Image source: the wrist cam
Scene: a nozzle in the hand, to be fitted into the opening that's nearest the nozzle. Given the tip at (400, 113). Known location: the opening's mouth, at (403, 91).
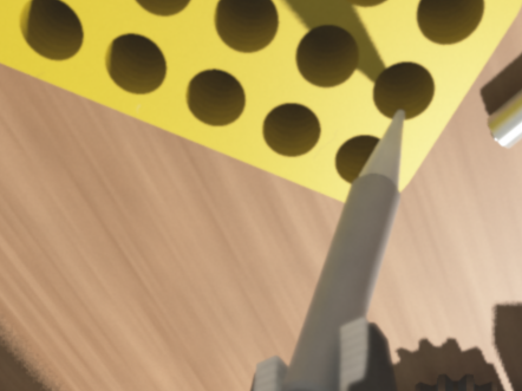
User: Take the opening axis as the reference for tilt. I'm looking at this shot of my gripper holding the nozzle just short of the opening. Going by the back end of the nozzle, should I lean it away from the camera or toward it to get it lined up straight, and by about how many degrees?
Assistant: Toward the camera, 5.5°
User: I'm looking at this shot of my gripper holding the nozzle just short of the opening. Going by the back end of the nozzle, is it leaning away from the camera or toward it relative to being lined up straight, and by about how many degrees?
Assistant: Away from the camera, 5.5°
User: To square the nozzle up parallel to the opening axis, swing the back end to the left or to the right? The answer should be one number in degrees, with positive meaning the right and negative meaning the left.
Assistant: 14.6
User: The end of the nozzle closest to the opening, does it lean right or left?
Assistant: It leans right.
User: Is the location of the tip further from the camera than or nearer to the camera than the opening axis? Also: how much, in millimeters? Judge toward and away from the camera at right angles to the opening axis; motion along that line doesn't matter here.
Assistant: Further, 3.4 mm
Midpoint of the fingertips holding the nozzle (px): (319, 353)
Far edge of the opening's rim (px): (406, 120)
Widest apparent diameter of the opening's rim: 64 px
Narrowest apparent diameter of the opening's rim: 57 px
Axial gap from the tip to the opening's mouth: 3.4 mm
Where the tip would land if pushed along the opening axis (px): (399, 106)
